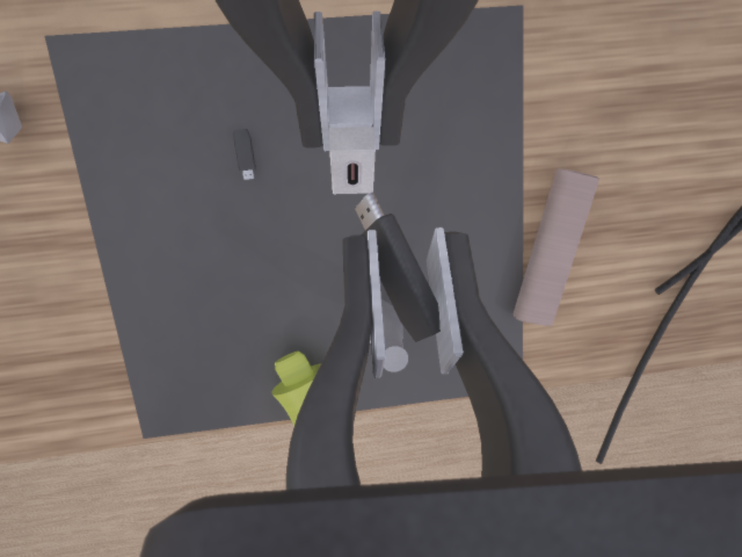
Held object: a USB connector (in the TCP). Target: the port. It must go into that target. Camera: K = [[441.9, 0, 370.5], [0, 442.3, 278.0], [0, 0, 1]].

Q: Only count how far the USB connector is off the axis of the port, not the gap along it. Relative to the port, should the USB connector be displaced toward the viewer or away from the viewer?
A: Away from the viewer
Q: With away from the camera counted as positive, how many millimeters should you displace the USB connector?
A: 2.6 mm
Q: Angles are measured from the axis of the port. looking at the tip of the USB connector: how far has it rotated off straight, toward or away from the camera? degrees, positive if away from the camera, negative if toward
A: -18.0°
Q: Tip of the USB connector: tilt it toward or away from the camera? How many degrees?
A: Away, 18.0°
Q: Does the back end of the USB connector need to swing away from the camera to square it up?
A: No
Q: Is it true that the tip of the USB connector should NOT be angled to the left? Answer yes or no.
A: yes
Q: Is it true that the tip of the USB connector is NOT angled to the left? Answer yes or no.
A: no
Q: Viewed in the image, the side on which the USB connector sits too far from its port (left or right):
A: Right
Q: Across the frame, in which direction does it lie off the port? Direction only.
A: right
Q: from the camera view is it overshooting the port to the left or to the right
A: to the right
